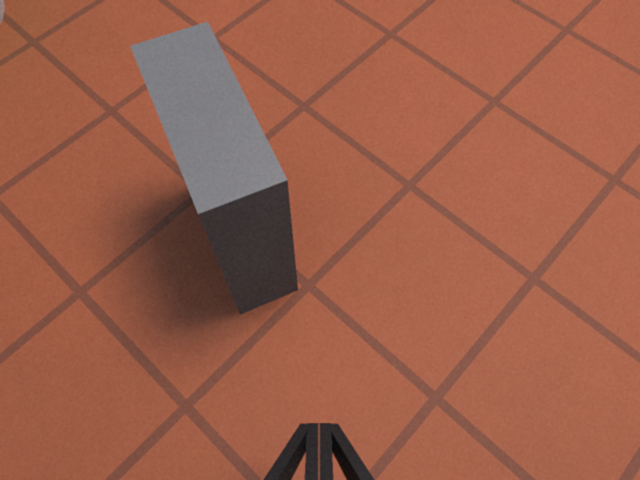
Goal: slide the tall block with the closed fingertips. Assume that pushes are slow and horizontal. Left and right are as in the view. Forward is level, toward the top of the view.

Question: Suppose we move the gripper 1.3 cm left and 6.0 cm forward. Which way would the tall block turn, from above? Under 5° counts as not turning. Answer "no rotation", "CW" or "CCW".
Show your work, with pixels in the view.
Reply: The push goes from (319, 431) to (270, 202).
In the view, it goes mostly up.
The center of mass is at (225, 184). Projected to the push's height, it's at (218, 160).
The push's line passes right of the center of mass.
Pushing up, right of the center of mass, turns it counterclockwise.
Answer: CCW

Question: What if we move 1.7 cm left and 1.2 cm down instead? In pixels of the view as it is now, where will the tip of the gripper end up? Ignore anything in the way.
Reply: (248, 437)

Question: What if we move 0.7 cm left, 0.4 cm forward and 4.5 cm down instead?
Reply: (296, 434)

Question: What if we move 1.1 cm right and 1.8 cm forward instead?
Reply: (366, 352)
